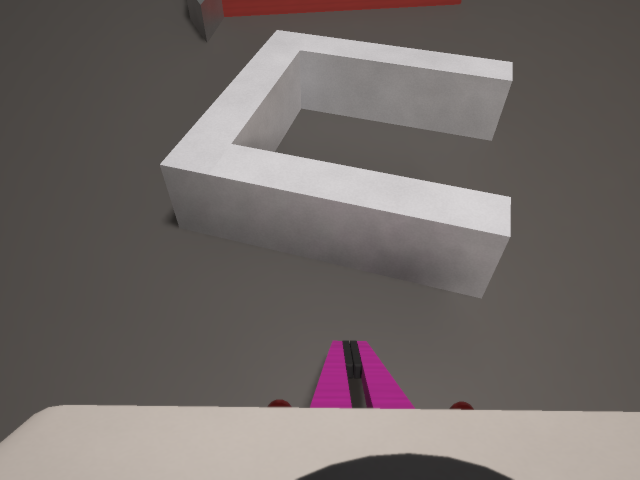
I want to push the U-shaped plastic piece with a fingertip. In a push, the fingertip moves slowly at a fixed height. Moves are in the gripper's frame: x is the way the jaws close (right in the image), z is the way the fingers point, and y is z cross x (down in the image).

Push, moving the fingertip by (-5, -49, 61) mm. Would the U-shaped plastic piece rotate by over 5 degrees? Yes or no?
No
